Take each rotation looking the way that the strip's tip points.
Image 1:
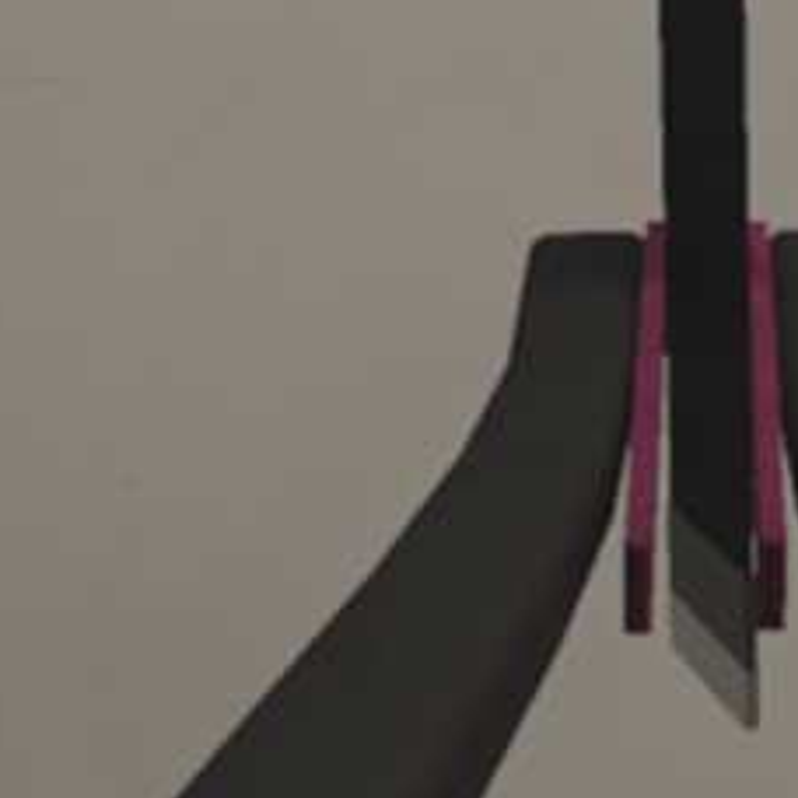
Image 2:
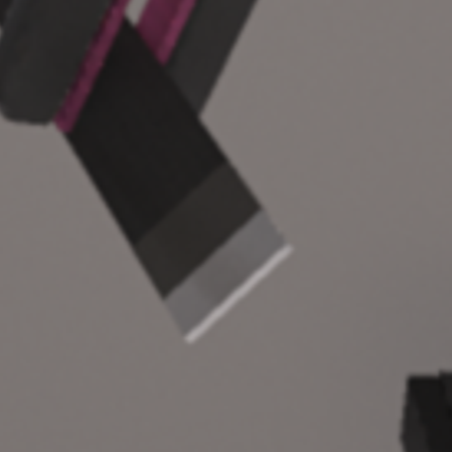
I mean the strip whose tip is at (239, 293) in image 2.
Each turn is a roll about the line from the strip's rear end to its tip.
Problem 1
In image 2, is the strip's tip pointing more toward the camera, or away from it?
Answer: Toward

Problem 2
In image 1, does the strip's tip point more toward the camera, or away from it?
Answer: Away

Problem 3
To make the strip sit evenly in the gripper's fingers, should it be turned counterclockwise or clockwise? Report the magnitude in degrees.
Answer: 27° clockwise
